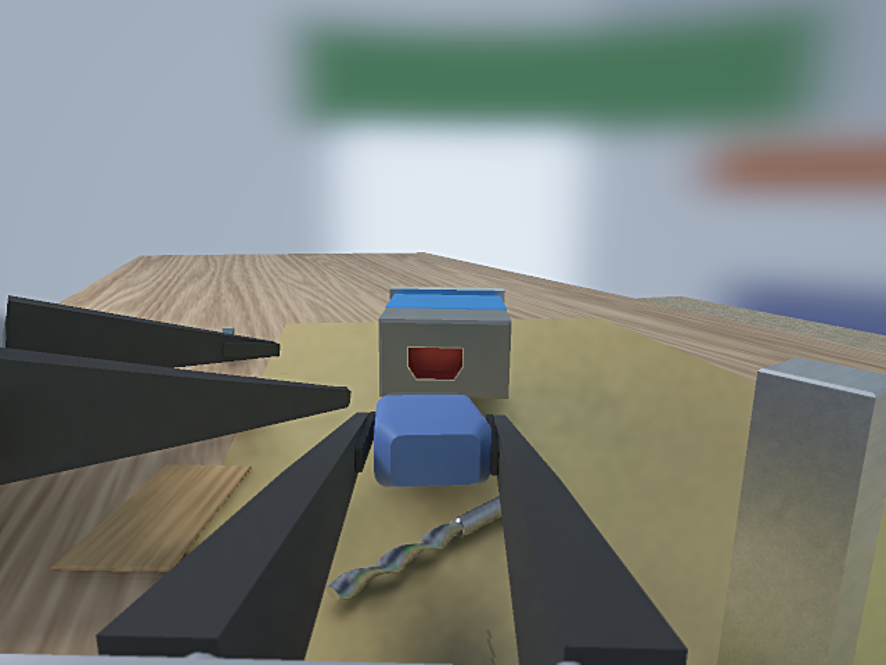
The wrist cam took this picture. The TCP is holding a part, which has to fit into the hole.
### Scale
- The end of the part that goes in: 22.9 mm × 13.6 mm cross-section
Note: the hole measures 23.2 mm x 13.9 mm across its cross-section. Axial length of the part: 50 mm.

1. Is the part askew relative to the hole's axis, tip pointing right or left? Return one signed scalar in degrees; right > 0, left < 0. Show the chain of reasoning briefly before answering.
Tip at (422, 412)
50 mm back along its center line: (435, 459)
If it were straight, that would be at (410, 485)
The difference has a component of 21.4 px right
At about 4.2 px/mm, that's 21.4 / 4.2 = 5.1 mm
Its rear end leans asin(5.1 / 50) = 6° that way, so its tip points left
So: -6
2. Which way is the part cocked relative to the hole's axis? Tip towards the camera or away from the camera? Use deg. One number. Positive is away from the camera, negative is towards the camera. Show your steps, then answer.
Tip at (422, 412)
50 mm back along its center line: (435, 459)
If it were straight, that would be at (410, 485)
The difference has a component of 27.8 px towards the camera
At about 3.89 px/mm, that's 27.8 / 3.89 = 7.1 mm
Its rear end leans asin(7.1 / 50) = 8° that way, so its tip points away from the camera
So: 8
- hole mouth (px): (435, 363)
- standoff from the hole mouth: 60.8 mm
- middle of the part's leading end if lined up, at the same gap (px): (428, 413)
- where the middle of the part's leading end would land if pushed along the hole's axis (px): (430, 363)
